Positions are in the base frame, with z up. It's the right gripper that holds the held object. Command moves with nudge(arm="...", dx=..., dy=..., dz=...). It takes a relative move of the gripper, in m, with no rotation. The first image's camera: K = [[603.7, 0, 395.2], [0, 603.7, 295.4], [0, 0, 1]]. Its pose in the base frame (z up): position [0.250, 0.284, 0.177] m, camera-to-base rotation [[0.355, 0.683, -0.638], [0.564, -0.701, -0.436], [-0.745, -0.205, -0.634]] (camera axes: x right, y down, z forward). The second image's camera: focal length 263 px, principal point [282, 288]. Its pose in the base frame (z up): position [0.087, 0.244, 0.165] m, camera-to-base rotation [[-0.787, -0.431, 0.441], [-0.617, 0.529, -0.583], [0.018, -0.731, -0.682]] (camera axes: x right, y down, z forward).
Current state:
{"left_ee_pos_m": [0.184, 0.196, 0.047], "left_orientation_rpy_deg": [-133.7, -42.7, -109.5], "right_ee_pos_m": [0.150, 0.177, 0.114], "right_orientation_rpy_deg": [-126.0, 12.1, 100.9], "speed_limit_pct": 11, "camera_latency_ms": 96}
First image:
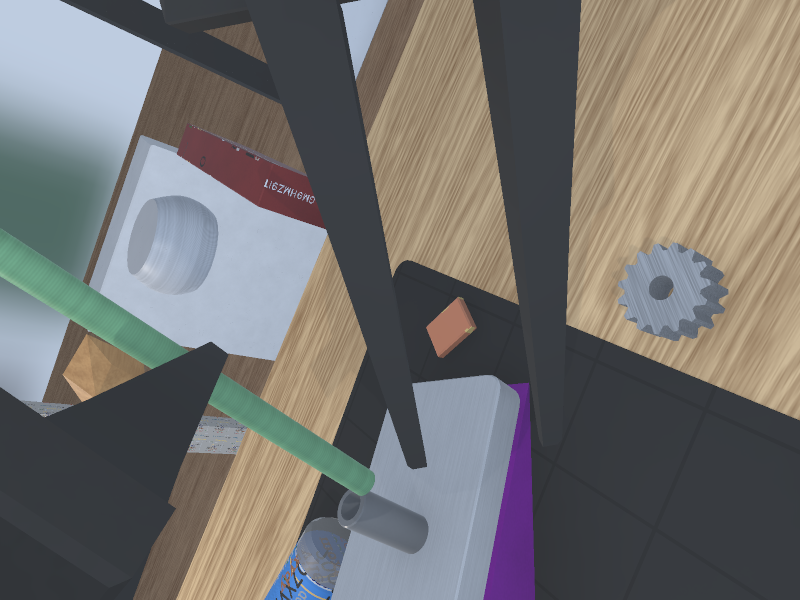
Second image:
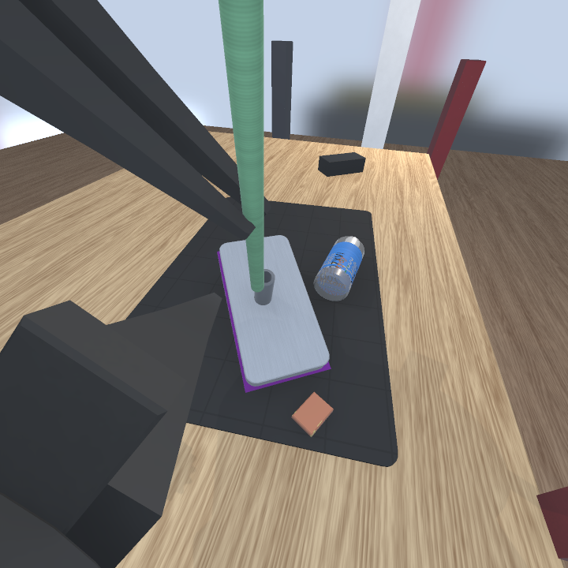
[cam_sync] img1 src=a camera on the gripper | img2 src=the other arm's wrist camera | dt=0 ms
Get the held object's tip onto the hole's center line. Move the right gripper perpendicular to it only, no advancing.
nudge(arm="right", dx=0.001, dy=-0.009, dz=0.002)
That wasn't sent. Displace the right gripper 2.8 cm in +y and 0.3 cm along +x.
nudge(arm="right", dx=0.003, dy=0.028, dz=0.000)
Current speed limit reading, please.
11%
